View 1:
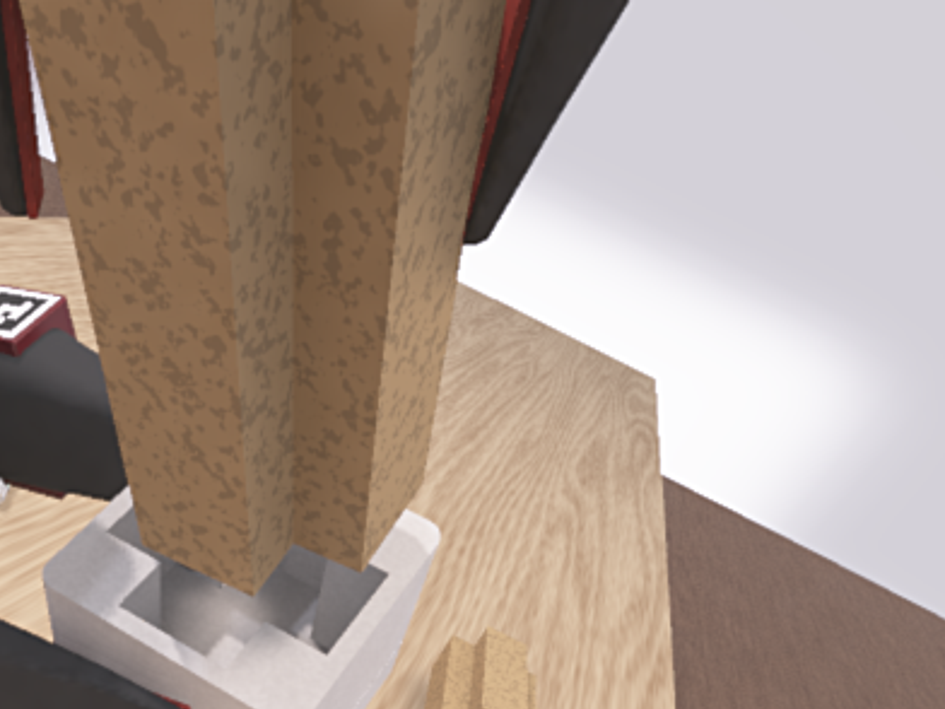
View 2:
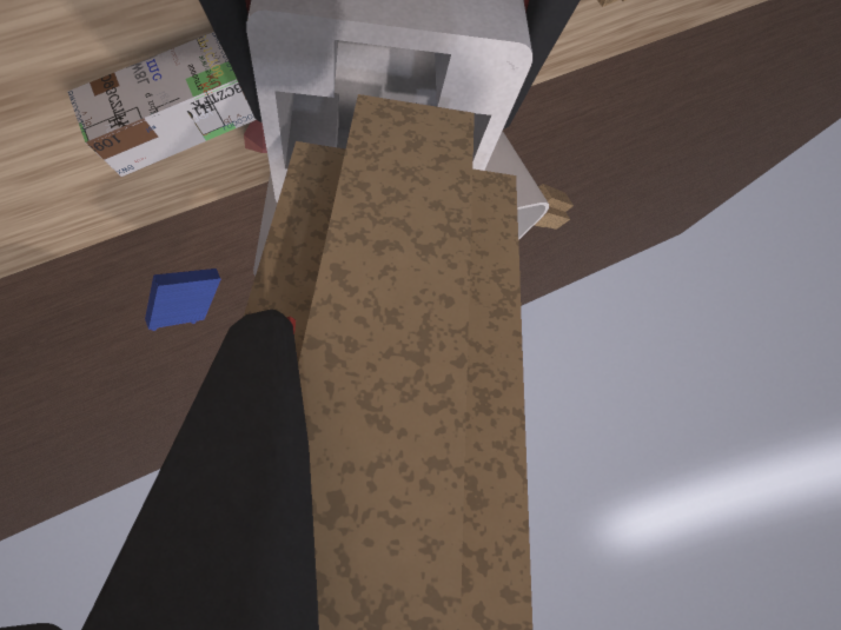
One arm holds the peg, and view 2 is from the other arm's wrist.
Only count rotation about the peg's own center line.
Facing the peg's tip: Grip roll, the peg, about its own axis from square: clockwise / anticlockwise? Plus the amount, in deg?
31 degrees anticlockwise
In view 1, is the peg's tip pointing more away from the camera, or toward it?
away
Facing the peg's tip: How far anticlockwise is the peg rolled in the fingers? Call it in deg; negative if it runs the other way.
31
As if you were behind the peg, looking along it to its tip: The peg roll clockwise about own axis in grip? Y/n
yes
